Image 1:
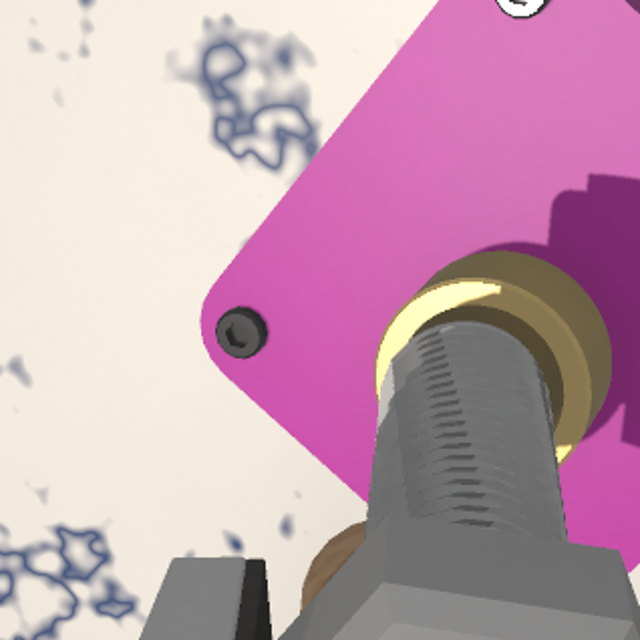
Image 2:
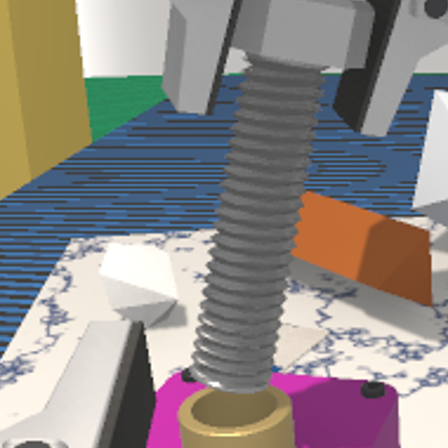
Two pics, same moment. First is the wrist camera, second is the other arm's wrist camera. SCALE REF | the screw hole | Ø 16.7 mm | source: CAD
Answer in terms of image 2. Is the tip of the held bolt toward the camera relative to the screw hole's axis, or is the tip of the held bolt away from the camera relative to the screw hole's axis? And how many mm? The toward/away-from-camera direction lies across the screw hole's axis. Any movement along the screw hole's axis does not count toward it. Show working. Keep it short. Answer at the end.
Image 2: leading end at [229, 378], screw hole at [234, 406]
Image 1: leading end at [464, 398], screw hole at [479, 388]
Let g be the gap along the axis, d the offset away from image 2's camera, and s the offset to the right in image 2
s ≈ -0.3 mm
In image 2 it looks 5.3 mm out along the axis: 0.89 g + 0.46 d = 5.3
In image 1 it looks 1.6 mm out along the axis: 0.41 g - 0.85 d - 0.33 s = 1.6
Solving: g = 5.5 mm, d = 0.9 mm
Answer: Away, 0.9 mm

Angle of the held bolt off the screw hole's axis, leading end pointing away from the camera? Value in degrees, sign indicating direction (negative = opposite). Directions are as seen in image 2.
-5

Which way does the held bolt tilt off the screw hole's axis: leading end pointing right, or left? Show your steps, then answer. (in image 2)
Leading end at [229, 378]
50 mm back along its center line: [275, 118]
If it were straight, that would be at [203, 120]
The difference has a component of 73.6 px right
At about 5.68 px/mm, that's 73.6 / 5.68 = 13.0 mm
Its rear end leans asin(13.0 / 50) = 15° that way, so its leading end points left
Answer: Left
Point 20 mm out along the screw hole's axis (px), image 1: [420, 461]
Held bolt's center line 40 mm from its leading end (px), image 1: [467, 571]
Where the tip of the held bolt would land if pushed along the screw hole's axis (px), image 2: [232, 404]
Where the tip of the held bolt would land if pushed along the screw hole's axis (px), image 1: [479, 379]
